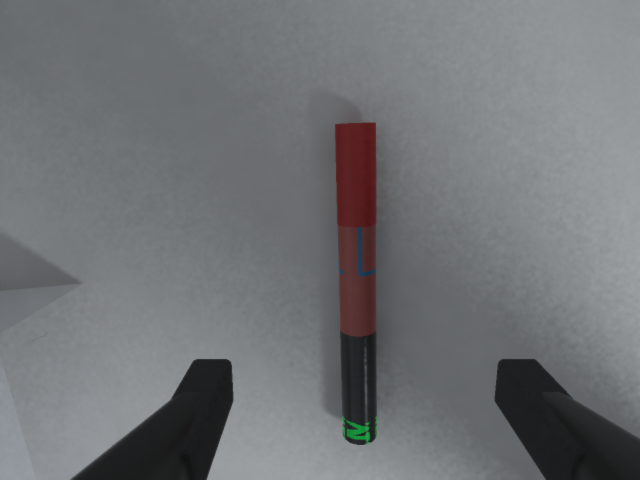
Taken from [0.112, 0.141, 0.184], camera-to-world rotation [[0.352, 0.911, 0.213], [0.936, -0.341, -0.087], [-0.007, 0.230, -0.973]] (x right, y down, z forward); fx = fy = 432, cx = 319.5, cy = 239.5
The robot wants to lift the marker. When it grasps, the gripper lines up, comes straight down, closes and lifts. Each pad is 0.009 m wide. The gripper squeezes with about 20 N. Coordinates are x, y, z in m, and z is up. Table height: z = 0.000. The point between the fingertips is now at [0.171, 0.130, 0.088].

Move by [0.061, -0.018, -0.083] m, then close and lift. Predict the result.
It's held firmly, and lifts cleanly.

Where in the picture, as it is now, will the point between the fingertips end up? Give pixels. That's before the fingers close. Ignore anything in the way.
[354, 406]

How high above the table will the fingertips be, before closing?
0.005 m

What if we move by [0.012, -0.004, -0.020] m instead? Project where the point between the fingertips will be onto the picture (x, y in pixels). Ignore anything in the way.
[359, 382]

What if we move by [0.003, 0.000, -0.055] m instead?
[353, 307]
